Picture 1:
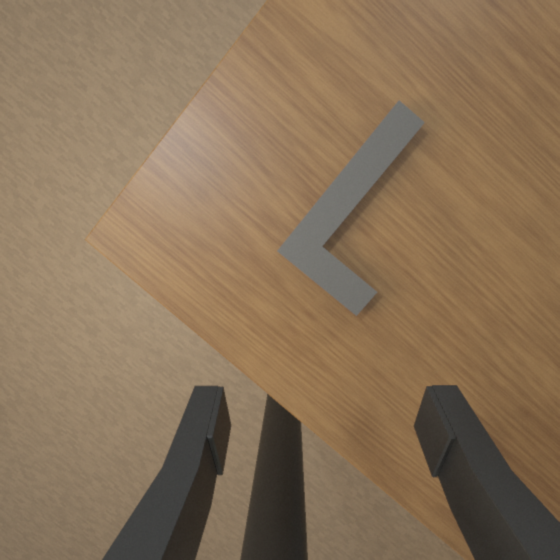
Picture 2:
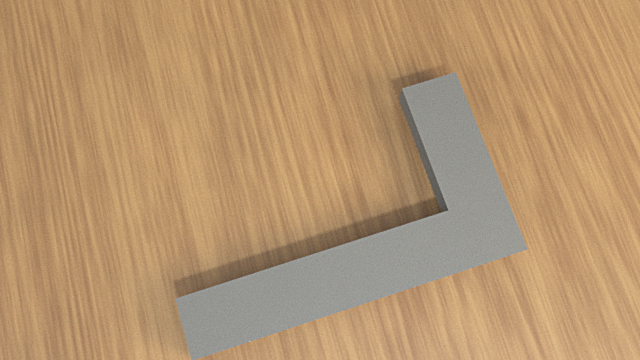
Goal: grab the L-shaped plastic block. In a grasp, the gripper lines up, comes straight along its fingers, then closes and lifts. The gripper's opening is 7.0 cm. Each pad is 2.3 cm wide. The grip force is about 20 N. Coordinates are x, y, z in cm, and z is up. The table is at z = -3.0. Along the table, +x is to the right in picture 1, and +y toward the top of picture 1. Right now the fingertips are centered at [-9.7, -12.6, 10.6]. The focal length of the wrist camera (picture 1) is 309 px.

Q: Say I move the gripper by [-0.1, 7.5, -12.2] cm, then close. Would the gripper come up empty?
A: Yes
